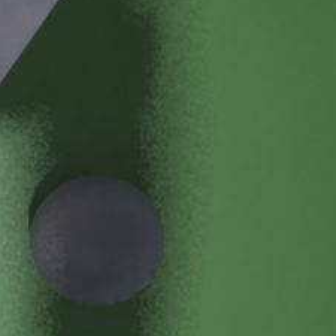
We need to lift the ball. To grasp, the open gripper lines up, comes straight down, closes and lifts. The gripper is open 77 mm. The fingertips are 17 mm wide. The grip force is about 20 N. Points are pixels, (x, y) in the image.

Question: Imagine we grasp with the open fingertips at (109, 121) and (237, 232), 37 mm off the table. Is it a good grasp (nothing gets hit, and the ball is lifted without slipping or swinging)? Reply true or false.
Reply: false
